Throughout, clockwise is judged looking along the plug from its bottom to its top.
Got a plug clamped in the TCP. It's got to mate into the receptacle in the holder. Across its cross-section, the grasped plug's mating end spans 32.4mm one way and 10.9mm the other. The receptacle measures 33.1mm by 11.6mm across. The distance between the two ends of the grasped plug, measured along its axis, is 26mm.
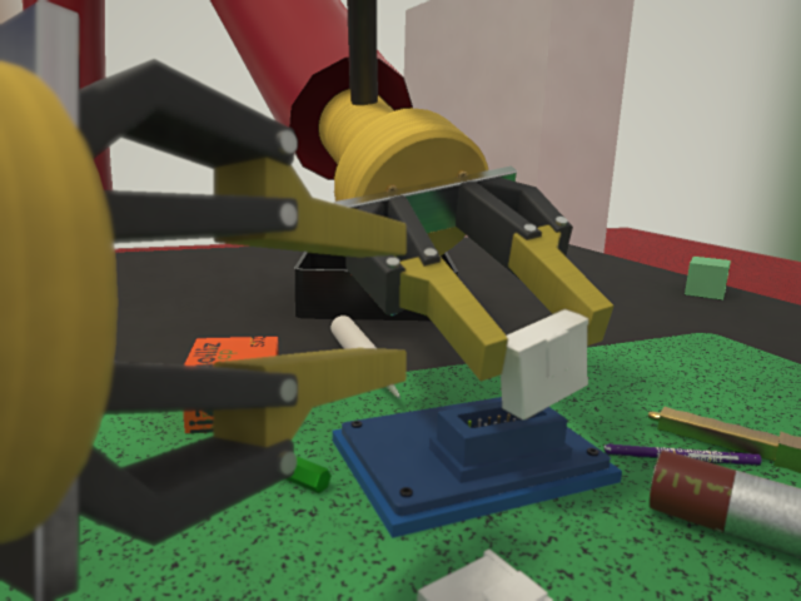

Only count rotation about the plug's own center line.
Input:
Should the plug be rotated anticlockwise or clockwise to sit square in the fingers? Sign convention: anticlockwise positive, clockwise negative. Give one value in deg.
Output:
11
